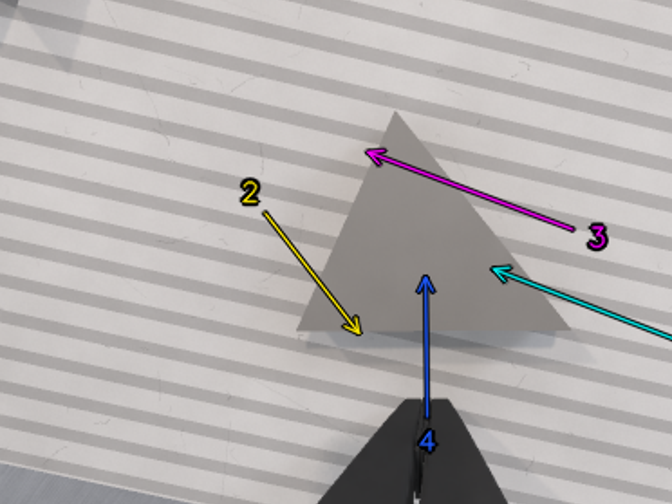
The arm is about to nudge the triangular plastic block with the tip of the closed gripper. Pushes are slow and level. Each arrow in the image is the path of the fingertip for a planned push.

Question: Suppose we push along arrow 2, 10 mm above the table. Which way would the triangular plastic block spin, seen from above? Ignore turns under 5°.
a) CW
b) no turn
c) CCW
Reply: c
